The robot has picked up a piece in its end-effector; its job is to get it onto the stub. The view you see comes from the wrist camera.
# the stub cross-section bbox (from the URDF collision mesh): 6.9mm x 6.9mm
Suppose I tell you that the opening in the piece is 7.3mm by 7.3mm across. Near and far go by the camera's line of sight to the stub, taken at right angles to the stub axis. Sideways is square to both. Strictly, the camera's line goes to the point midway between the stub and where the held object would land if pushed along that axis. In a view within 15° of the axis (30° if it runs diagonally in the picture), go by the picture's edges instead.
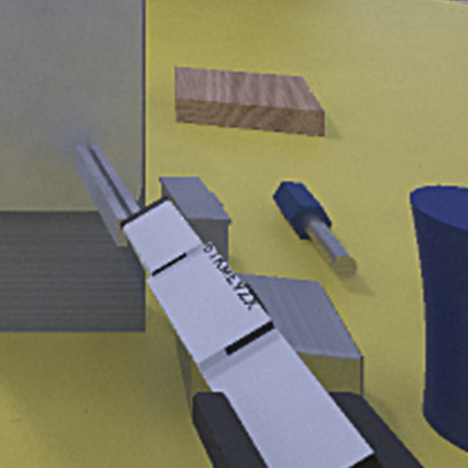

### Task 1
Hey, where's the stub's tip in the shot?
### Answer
(131, 232)
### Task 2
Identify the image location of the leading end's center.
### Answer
(153, 229)
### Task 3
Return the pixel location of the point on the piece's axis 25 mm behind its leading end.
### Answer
(207, 307)
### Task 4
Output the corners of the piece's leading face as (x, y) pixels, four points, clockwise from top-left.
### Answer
(117, 222), (165, 193), (189, 237), (142, 265)
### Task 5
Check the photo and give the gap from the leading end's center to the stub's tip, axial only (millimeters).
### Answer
14.1
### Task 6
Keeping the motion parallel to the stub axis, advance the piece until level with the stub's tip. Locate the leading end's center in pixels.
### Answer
(135, 201)
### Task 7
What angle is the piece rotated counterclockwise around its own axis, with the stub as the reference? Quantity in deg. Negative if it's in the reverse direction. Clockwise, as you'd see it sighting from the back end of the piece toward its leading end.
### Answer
30
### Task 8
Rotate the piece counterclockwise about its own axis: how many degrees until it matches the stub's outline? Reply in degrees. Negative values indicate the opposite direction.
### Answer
-30
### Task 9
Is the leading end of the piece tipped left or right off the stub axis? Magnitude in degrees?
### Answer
1 degree left
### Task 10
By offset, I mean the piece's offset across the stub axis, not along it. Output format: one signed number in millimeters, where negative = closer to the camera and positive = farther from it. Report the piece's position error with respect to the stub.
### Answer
-5.7
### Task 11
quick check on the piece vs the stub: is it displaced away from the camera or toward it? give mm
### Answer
toward the camera, 5.7 mm
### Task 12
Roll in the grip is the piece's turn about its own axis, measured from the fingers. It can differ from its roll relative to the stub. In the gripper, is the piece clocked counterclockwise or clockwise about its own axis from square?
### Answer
Counterclockwise
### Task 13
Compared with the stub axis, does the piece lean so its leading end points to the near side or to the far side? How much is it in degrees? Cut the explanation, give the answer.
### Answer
9 degrees to the near side
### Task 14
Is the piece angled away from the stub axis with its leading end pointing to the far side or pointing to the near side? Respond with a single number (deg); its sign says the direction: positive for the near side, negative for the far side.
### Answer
9
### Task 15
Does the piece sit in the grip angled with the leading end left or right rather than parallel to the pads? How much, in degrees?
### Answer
6 degrees left
